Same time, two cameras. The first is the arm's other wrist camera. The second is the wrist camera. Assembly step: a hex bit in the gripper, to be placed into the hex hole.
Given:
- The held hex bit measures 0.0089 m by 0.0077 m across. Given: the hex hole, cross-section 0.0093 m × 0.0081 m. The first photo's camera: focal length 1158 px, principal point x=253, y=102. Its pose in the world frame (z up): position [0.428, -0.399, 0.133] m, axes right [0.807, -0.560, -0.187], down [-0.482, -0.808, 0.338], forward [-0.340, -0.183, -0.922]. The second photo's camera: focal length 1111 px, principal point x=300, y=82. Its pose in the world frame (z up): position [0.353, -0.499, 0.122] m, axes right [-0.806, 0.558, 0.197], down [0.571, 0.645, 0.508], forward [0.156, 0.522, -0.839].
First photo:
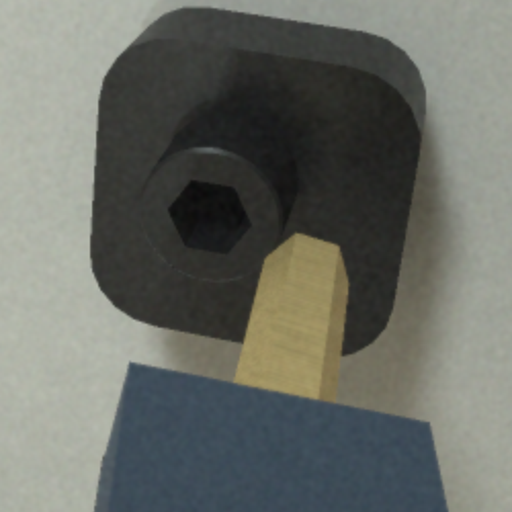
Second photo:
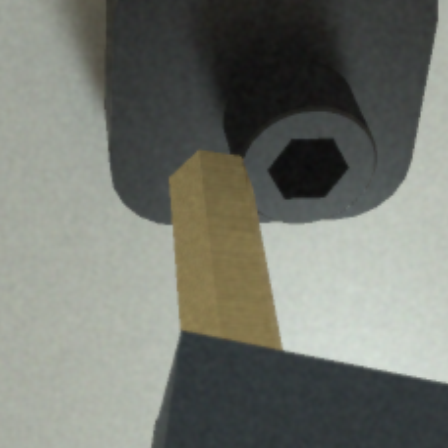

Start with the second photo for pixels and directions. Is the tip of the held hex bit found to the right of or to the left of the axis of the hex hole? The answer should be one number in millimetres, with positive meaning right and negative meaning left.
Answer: -10
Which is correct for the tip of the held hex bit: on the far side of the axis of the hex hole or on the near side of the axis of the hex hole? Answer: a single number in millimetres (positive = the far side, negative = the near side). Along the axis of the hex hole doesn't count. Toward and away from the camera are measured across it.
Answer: -5
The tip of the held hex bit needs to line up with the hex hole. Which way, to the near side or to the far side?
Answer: Far side
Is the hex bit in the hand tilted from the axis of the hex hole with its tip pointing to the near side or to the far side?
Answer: Far side
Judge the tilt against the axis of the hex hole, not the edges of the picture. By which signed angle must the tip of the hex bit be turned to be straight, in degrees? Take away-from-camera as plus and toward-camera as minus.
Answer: -2.0°
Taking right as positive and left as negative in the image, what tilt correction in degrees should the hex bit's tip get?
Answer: -2.8°
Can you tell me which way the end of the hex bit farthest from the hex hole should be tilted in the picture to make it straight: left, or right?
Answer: Right
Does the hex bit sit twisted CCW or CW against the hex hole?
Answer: It sits twisted 9.5° CW.
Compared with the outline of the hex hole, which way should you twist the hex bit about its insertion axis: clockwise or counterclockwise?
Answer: Twist it counterclockwise.
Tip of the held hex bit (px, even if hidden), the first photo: x=307, y=268
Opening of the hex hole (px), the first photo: x=209, y=217
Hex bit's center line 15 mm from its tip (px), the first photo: x=292, y=350
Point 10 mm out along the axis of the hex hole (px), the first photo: x=186, y=261
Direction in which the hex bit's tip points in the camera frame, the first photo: [0.13, -0.36, 0.92]
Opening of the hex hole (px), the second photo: x=308, y=169
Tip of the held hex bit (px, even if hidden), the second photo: x=211, y=180
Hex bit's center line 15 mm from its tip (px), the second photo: x=223, y=273
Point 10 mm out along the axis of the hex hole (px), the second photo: x=328, y=224
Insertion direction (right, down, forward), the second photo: [-0.20, -0.51, 0.84]
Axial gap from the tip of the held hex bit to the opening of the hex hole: 4 mm
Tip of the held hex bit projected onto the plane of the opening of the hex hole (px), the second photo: x=206, y=159
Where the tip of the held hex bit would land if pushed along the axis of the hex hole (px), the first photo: x=312, y=250
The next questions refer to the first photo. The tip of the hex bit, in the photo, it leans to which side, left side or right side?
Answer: left
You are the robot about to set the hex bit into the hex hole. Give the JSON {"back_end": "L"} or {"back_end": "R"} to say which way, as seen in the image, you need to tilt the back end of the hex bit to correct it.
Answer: {"back_end": "L"}
